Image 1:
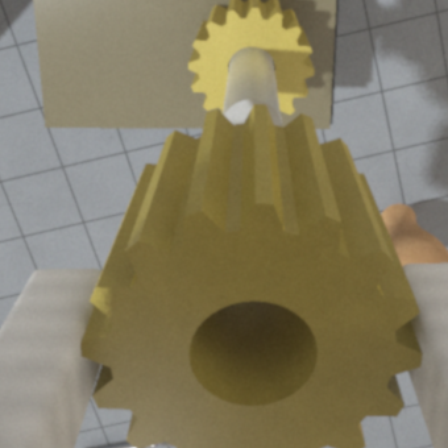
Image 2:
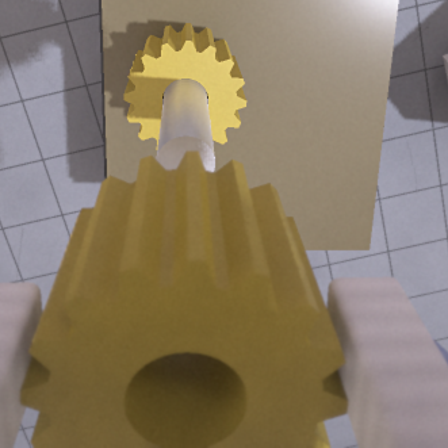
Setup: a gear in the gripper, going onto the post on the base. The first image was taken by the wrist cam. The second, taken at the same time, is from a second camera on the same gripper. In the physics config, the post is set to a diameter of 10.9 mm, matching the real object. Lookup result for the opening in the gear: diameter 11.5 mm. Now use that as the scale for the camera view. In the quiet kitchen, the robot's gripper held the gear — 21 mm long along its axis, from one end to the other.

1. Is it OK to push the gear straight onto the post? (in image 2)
Yes. It's lined up and straight, so guide it straight on.
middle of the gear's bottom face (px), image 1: [252, 214]
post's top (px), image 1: [251, 127]
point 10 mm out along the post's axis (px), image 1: [251, 154]
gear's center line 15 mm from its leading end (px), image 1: [253, 303]
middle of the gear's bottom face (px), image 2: [185, 255]
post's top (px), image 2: [185, 163]
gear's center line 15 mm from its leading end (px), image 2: [185, 349]
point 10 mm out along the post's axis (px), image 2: [185, 192]
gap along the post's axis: 26 mm
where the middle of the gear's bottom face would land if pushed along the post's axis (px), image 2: [185, 163]
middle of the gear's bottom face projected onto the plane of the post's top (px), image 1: [252, 128]
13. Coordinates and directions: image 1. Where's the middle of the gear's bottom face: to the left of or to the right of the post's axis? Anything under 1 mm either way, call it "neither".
neither
